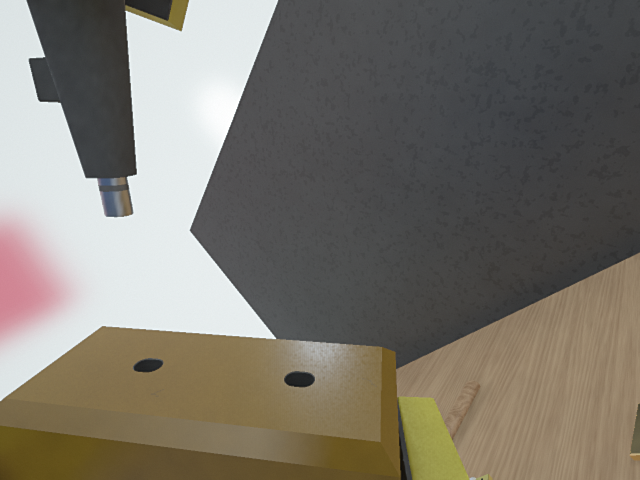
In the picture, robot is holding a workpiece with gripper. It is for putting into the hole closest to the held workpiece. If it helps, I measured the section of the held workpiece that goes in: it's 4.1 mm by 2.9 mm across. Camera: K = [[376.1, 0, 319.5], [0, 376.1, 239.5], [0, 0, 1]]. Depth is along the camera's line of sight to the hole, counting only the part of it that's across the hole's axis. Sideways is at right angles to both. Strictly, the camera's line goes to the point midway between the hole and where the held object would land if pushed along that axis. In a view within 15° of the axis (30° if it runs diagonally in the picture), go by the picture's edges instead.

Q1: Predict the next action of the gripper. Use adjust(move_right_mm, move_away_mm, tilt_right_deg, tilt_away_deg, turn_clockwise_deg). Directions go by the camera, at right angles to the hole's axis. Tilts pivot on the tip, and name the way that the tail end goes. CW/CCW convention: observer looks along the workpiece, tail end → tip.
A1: adjust(0.1, -0.2, 0, 0, 0)
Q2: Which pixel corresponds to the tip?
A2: (119, 214)
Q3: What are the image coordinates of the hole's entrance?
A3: (148, 365)
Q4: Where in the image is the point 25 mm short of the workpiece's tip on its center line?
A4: (81, 22)
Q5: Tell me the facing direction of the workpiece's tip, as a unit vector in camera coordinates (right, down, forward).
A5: [0.03, 0.95, 0.30]
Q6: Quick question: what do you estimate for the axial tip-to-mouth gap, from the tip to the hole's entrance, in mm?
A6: 25.7 mm
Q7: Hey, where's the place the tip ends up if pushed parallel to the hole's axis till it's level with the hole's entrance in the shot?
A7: (147, 364)
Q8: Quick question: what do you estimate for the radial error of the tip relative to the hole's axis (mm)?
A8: 0.2 mm
